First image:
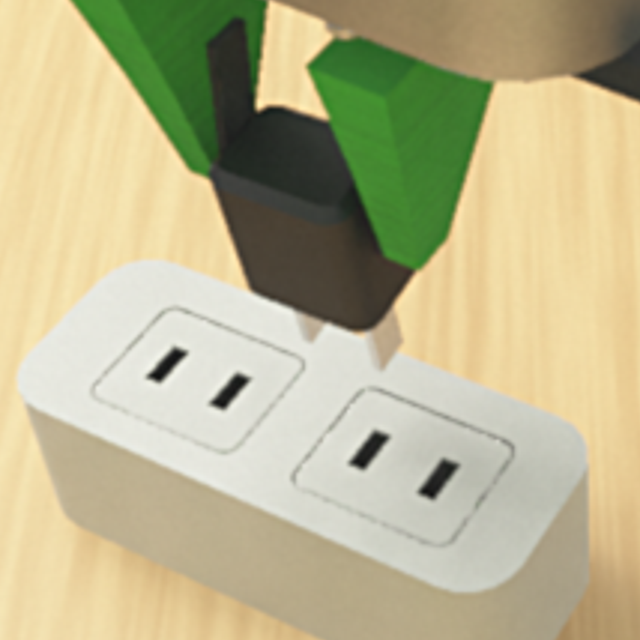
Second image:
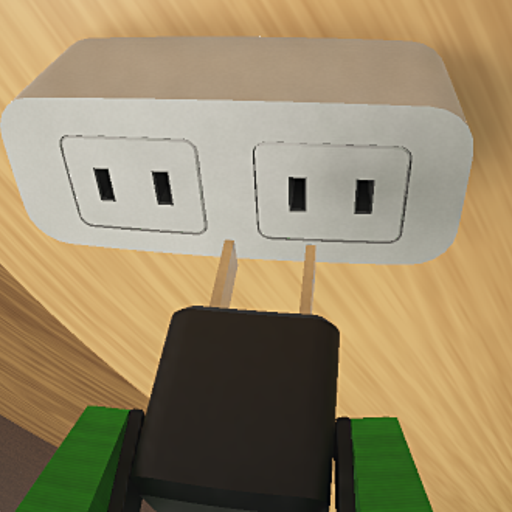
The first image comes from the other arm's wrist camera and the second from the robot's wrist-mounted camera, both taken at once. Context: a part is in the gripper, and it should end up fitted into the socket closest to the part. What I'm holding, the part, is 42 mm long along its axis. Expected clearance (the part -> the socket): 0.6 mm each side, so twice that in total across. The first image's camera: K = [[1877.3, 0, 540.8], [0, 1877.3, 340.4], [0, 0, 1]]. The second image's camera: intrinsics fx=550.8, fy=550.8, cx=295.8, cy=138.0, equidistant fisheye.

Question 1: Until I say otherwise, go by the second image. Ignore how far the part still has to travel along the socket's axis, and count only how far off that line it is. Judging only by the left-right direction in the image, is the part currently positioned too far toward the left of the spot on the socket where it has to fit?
Yes
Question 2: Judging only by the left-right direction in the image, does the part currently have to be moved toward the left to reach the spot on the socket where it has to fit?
No
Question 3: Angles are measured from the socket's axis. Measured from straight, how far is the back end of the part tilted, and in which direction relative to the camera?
7°, away from the camera
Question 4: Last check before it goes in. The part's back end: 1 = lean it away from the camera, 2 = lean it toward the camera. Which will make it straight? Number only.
2
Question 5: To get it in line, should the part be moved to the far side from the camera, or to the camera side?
To the far side from the camera, 2.7 mm.
